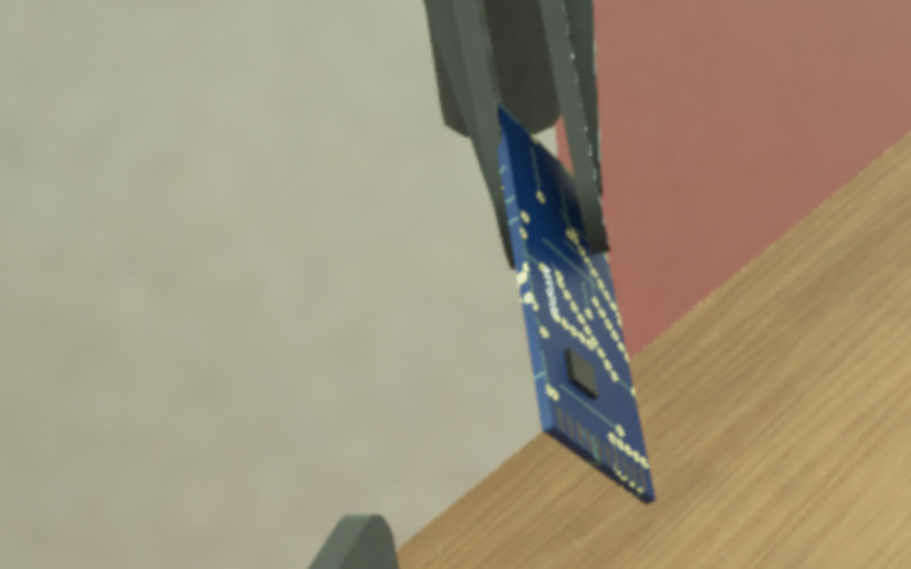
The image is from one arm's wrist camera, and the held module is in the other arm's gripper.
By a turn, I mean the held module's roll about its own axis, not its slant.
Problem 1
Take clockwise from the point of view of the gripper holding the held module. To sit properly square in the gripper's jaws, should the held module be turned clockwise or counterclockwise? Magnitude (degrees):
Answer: Counterclockwise, 27°
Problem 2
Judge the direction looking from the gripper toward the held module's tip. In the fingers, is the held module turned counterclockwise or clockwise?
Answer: Clockwise
